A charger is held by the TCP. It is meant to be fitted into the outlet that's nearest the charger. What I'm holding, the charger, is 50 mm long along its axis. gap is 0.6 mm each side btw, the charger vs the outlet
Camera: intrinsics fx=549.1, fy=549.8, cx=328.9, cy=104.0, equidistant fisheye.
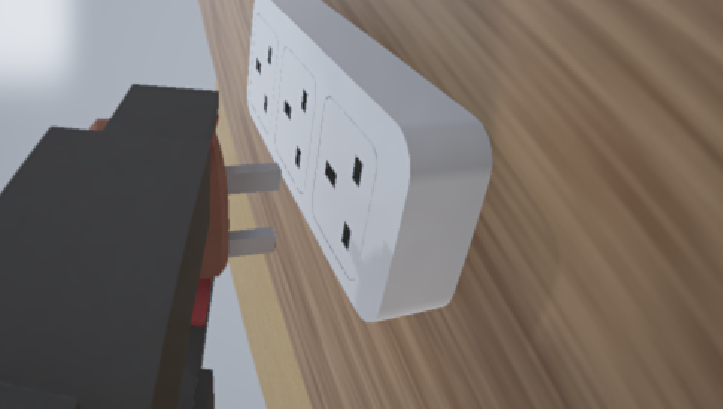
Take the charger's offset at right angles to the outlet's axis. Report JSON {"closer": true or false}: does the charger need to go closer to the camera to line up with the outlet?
{"closer": true}
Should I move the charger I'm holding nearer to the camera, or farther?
I should move it nearer.
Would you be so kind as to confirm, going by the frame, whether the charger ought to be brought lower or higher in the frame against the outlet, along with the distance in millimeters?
Lower, 1 mm
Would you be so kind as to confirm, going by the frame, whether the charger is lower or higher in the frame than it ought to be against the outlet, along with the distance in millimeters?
Higher, 1 mm
